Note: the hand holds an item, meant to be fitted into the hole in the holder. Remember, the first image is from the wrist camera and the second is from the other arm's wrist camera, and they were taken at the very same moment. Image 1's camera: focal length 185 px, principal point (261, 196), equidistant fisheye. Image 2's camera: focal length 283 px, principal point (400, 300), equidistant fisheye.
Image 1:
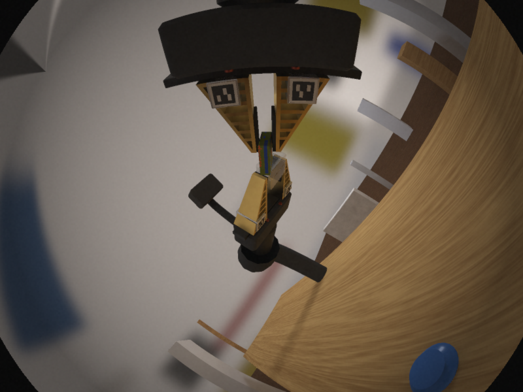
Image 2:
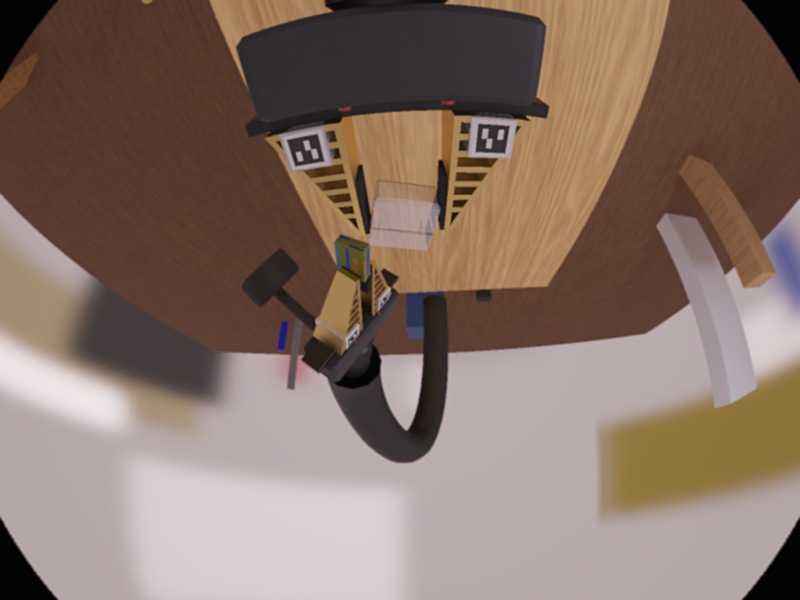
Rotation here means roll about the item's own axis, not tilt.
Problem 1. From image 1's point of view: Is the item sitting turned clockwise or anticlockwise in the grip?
Clockwise

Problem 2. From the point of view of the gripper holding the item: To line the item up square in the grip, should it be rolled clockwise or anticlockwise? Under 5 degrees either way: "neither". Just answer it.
Anticlockwise

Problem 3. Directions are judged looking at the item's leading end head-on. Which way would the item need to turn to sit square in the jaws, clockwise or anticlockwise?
Clockwise

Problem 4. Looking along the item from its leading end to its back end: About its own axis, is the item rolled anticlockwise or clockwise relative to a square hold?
Anticlockwise

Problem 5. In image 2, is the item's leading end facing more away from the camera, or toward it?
Toward
